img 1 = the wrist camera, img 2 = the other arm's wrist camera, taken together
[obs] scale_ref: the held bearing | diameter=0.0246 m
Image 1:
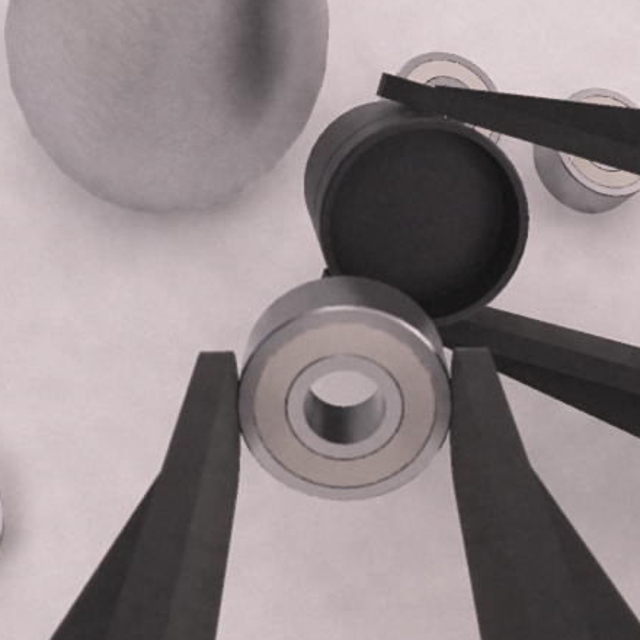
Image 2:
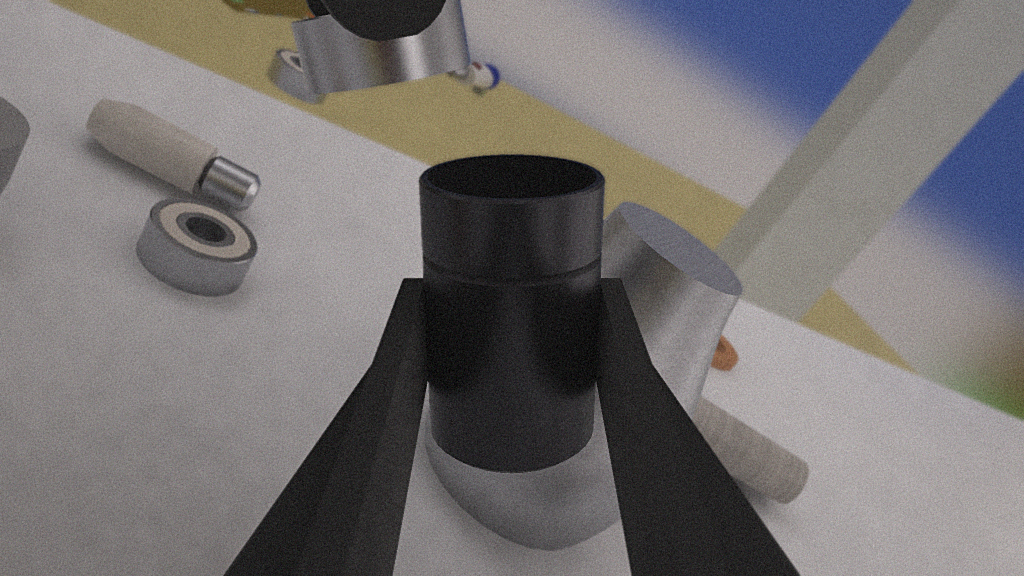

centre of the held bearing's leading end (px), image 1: x=344, y=371
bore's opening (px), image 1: x=425, y=226
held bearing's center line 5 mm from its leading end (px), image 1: x=344, y=389
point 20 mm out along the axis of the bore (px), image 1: x=451, y=254
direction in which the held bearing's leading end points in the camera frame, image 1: [0.01, -0.39, 0.92]
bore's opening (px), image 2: x=512, y=174
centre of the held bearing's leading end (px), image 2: x=390, y=77
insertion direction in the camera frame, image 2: [0.00, 0.92, 0.39]
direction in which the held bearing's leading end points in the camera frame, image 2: [0.16, 0.92, 0.36]
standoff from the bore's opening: 0.0132 m
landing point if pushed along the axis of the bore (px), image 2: x=395, y=163
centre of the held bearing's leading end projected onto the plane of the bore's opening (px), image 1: x=336, y=343

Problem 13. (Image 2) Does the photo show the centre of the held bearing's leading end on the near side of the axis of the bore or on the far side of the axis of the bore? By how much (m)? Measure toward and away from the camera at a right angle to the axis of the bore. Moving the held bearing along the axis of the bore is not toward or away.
far side, 0.0081 m

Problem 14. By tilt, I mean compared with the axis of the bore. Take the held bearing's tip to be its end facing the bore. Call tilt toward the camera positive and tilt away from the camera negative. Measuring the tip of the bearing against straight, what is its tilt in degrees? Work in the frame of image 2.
+2°

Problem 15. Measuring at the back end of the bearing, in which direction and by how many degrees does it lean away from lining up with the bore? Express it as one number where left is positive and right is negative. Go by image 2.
+9°

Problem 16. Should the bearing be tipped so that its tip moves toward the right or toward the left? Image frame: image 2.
Its tip should move toward the left.

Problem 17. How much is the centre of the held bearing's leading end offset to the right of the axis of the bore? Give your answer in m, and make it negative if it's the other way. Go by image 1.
-0.0115

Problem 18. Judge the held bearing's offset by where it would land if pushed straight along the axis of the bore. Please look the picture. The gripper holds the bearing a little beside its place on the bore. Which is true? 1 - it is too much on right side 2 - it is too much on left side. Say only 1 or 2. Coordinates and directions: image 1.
2
